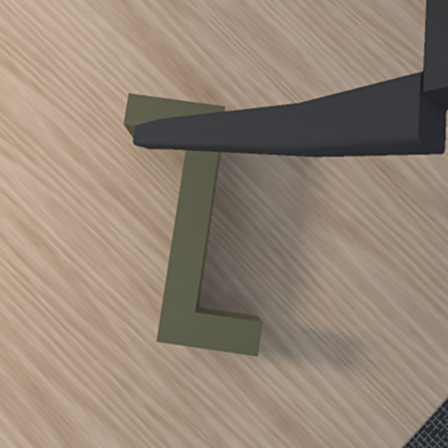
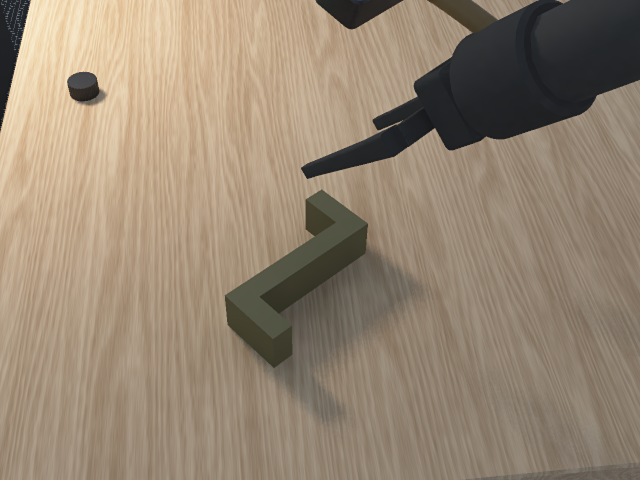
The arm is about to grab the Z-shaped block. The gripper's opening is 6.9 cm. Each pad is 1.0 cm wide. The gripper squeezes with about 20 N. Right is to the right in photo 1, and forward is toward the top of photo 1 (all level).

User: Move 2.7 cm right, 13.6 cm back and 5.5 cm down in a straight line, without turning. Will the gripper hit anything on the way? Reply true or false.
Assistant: false
